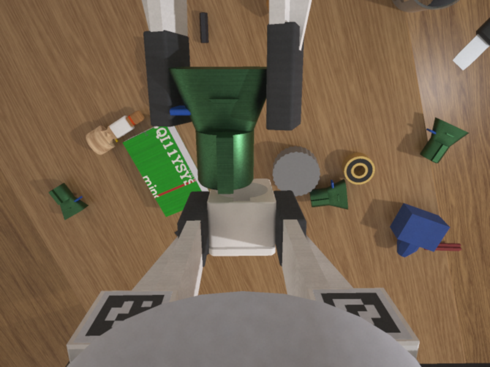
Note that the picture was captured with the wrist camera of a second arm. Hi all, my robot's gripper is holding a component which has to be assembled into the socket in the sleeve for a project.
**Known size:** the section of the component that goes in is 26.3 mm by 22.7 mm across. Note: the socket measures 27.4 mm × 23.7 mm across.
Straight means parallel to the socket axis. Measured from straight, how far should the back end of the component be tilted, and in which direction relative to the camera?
4.6°, away from the camera

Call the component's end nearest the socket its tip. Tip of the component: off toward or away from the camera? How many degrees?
Away, 4.6°

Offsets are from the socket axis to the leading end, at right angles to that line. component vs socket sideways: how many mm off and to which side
6.6 mm, left

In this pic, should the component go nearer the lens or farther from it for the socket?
Farther

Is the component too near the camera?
Yes
